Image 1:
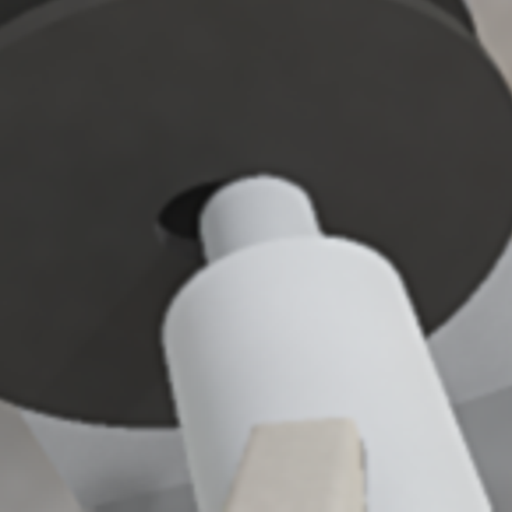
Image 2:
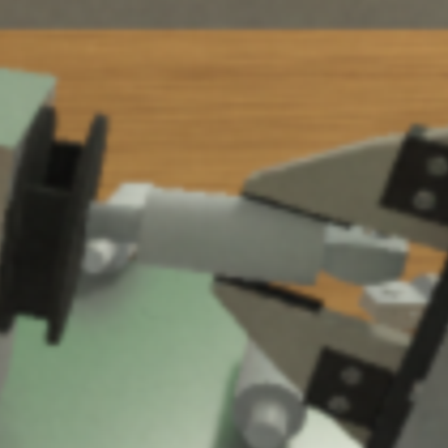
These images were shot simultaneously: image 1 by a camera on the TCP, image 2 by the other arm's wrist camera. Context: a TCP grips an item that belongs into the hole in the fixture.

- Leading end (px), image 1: (255, 216)
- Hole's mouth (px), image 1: (215, 221)
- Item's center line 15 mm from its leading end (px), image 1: (289, 337)
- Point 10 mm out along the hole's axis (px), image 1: (237, 305)
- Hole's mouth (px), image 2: (84, 224)
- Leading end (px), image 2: (88, 220)
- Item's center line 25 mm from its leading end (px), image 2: (190, 231)
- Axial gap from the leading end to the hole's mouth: 0 mm
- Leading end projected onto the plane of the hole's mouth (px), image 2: (86, 220)
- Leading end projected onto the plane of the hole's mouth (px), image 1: (253, 212)
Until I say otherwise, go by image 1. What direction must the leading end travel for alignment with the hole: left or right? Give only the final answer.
Left
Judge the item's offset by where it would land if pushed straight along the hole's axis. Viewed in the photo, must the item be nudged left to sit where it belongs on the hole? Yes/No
Yes
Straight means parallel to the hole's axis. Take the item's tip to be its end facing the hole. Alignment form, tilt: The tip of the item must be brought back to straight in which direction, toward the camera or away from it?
The tip must be brought back 4° toward the camera.
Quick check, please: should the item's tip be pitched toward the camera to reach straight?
Yes
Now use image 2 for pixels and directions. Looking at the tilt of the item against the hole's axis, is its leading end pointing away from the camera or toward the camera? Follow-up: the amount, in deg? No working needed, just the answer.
2 deg away
